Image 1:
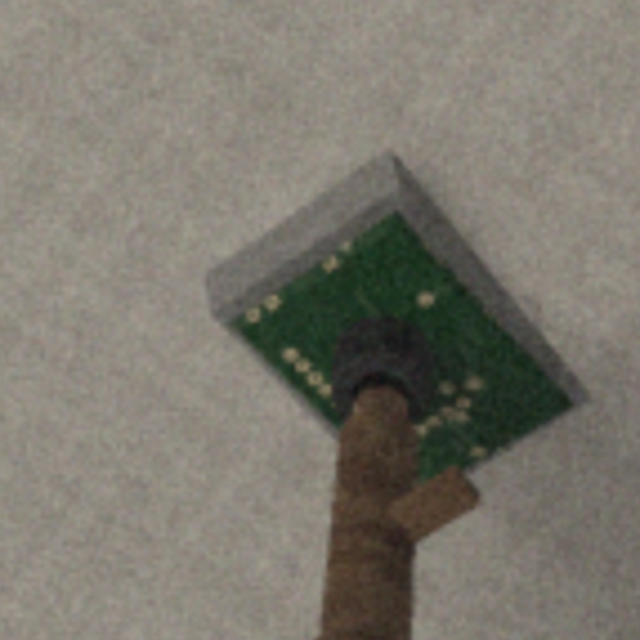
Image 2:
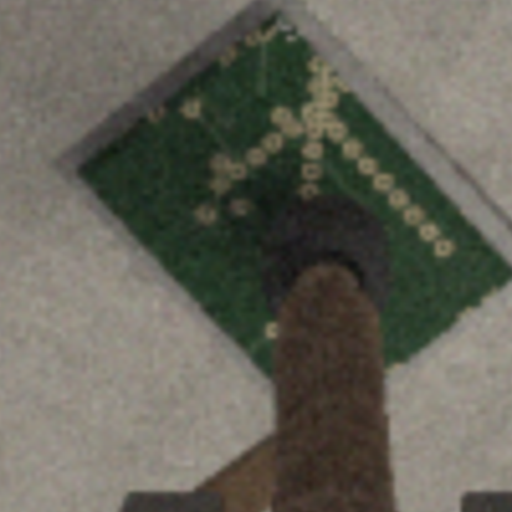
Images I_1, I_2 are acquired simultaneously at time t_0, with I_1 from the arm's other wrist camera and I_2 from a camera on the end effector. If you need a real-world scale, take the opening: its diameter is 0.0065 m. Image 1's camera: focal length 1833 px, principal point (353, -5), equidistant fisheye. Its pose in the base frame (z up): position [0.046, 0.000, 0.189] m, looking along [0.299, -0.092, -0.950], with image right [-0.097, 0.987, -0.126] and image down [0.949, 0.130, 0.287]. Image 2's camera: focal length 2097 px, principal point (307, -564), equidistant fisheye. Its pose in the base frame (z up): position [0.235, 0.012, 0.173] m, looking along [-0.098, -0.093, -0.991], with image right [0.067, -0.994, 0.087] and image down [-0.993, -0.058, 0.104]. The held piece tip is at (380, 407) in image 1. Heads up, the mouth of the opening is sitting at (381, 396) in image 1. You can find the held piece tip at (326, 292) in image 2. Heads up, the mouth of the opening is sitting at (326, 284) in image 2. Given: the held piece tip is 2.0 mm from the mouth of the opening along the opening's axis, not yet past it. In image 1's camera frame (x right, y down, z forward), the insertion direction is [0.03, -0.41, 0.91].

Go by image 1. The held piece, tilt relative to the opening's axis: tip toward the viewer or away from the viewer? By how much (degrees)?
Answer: 3.0° away
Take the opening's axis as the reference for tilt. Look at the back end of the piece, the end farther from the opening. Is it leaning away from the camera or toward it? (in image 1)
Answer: Toward it
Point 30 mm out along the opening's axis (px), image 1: (376, 578)
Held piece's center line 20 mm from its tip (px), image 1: (373, 517)
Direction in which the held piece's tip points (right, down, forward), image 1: [0.05, -0.36, 0.93]
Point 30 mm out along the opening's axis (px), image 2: (323, 436)
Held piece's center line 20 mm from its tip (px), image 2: (330, 402)
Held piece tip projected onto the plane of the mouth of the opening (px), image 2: (326, 283)
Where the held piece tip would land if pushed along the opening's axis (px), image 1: (381, 396)
